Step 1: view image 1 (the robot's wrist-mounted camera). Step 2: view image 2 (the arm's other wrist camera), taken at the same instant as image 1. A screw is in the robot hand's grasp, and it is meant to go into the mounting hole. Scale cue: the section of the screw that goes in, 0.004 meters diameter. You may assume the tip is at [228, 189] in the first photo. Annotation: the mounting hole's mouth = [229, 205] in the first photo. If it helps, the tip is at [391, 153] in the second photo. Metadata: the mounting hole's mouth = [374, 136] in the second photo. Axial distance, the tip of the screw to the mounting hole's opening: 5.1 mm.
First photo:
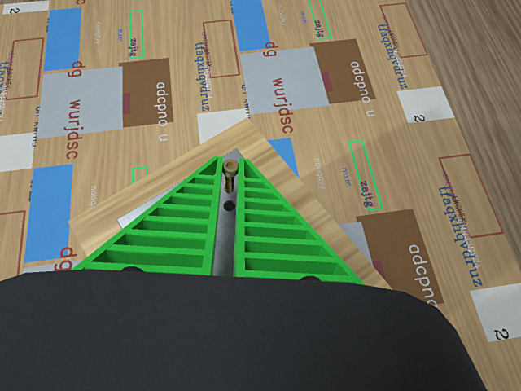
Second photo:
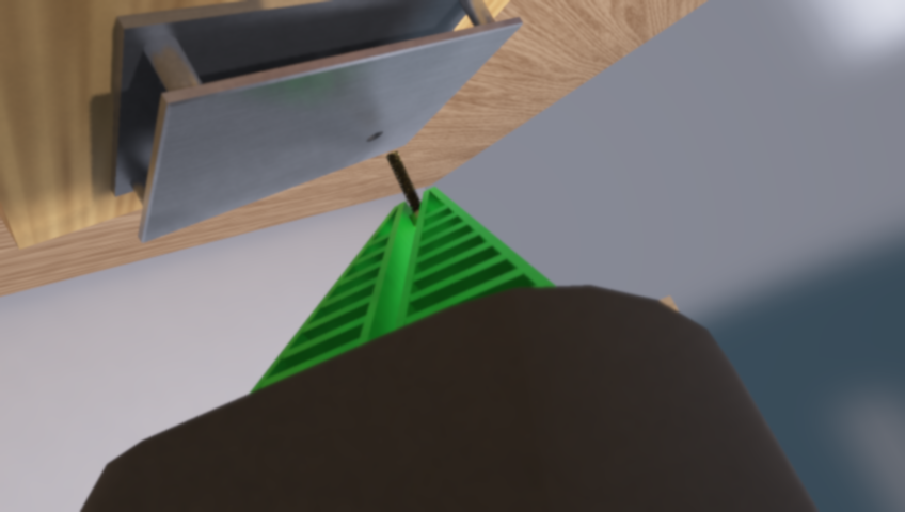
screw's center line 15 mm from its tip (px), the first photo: [230, 173]
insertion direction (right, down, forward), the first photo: [-0.01, 0.41, 0.91]
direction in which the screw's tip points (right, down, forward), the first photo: [-0.10, 0.41, 0.91]
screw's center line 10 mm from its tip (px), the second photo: [406, 185]
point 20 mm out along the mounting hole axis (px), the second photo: [411, 200]
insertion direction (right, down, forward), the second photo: [-0.50, -0.86, 0.00]
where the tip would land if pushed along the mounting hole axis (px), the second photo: [382, 137]
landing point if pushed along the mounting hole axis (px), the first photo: [229, 194]
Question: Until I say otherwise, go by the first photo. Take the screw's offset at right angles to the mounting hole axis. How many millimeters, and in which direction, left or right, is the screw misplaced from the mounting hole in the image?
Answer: 0.8 mm, right
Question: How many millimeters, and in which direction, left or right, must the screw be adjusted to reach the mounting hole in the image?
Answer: 0.8 mm, left
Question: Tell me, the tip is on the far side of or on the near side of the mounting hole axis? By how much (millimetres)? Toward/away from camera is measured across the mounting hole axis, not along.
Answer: far side, 5.2 mm
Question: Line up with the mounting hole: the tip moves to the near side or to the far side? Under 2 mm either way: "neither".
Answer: near side
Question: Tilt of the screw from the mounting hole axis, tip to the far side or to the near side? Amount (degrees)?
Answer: far side, 1°
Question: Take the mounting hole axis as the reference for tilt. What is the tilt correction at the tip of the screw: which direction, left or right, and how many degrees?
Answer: Right, 5°
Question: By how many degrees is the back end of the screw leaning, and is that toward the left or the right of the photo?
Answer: 5°, toward the right.
